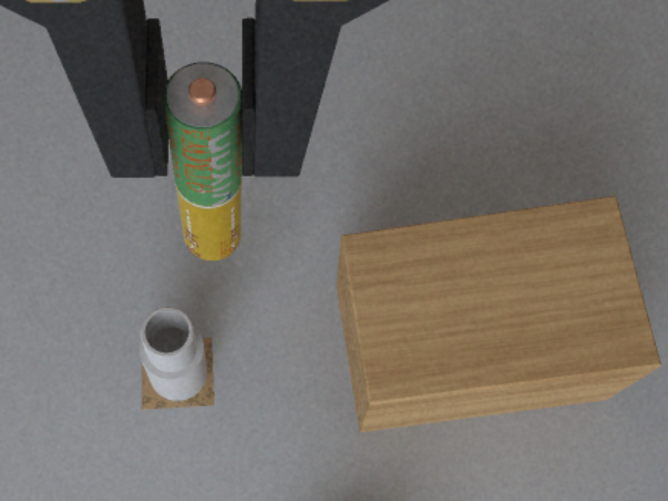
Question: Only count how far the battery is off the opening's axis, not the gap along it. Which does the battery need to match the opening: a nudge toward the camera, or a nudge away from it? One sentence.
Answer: It needs a nudge away from the camera.
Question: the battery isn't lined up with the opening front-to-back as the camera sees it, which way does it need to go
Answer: back, away from the camera
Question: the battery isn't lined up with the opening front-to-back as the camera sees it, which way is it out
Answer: forward, toward the camera
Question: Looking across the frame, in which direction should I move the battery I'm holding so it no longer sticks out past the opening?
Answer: To the left.
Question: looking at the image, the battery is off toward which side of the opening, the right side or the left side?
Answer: the right side
